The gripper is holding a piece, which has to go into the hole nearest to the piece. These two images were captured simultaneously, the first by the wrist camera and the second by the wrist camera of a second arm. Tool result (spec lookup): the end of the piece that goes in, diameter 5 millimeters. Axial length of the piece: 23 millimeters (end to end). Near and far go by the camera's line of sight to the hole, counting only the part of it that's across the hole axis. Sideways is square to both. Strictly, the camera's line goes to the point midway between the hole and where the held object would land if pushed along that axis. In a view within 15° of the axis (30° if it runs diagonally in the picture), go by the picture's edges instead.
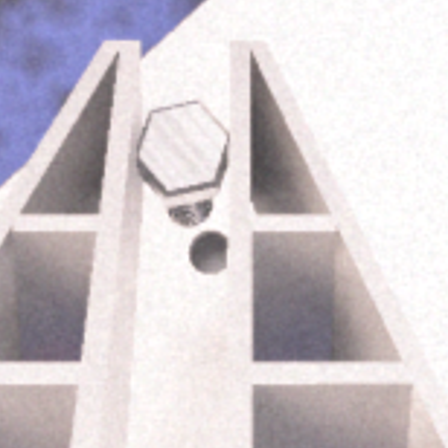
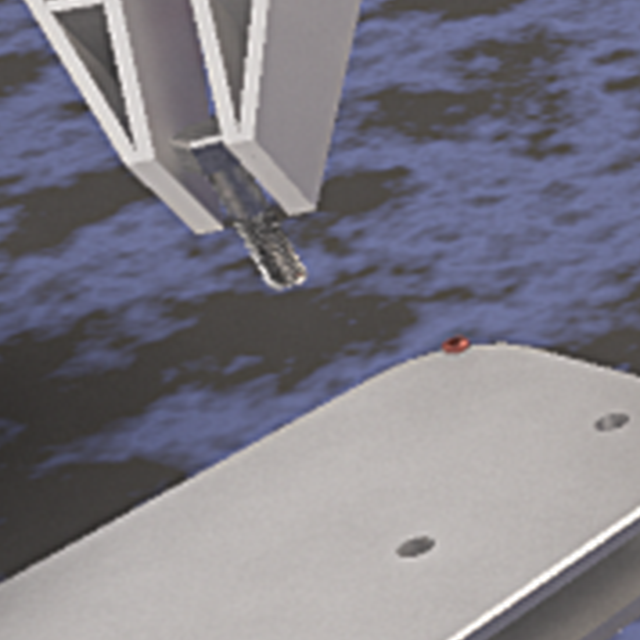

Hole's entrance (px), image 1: (210, 252)
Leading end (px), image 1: (189, 203)
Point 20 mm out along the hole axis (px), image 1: (199, 218)
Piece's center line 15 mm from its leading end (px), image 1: (185, 166)
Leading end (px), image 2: (288, 280)
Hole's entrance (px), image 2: (415, 547)
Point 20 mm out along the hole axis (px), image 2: (361, 435)
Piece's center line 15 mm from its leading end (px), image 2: (234, 181)
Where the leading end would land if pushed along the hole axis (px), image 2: (413, 535)
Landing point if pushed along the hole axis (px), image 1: (214, 280)
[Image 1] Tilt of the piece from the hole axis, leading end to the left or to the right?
Left
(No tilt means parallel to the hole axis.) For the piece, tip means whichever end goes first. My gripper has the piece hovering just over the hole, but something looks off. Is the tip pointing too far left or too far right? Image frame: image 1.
Too far left.
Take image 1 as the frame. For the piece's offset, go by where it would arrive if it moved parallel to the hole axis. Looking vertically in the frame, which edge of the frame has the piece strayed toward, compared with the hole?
The bottom edge
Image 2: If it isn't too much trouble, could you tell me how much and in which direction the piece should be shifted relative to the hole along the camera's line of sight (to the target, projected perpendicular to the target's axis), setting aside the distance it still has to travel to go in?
3 mm toward the camera
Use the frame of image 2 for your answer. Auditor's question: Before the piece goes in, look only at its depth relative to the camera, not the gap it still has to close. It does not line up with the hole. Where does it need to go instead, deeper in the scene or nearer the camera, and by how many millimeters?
Nearer the camera, 3 mm
